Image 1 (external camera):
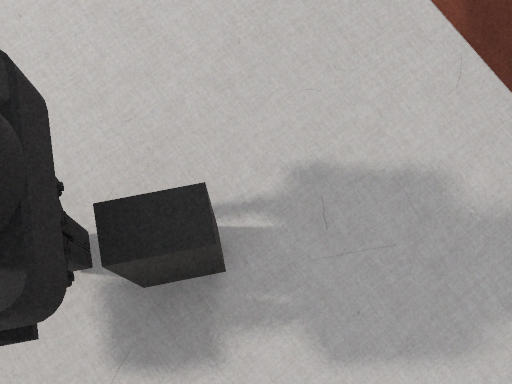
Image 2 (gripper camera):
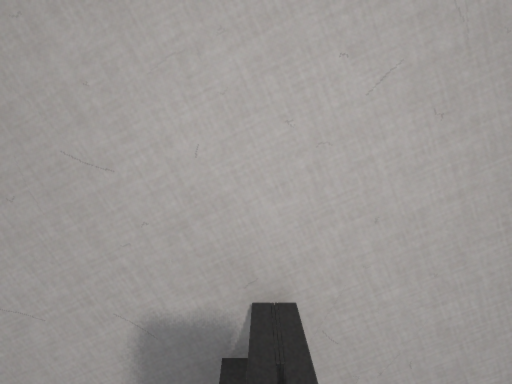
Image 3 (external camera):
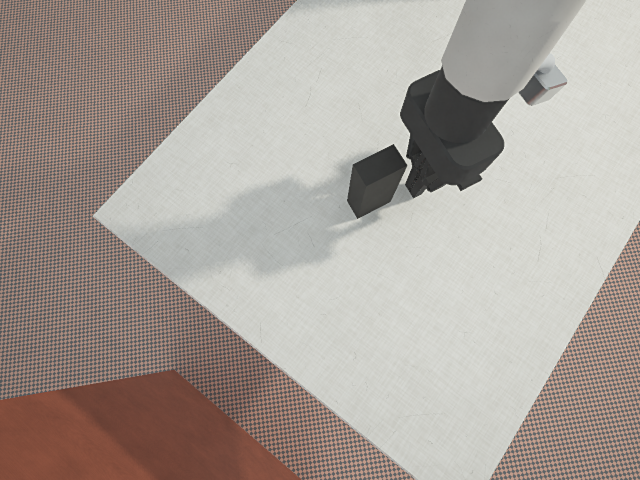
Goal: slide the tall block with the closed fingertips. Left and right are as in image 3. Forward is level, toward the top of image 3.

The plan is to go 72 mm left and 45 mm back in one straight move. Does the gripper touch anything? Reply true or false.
true
